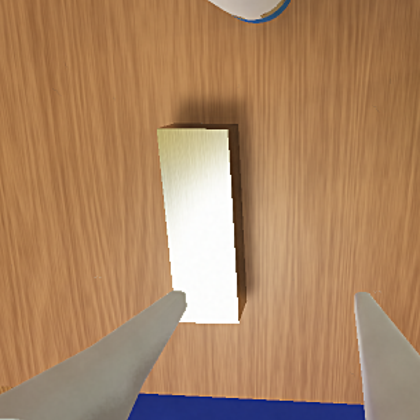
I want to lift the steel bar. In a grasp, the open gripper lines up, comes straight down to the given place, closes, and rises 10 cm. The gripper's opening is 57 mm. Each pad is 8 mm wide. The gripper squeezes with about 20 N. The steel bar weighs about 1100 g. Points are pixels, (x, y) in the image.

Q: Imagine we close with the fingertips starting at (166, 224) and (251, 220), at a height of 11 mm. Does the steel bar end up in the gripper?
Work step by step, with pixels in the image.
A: Way in: clear.
The fingers overlap it by 16 mm from their tips.
Width at the pads: 41 mm
Once gripped, the pads press on it head-on.
Weight: about 1100 g
Center of mass: (206, 224), 1 mm horizontally from the middle of where it's gripped
The pads can hold that.
Answer: Yes.
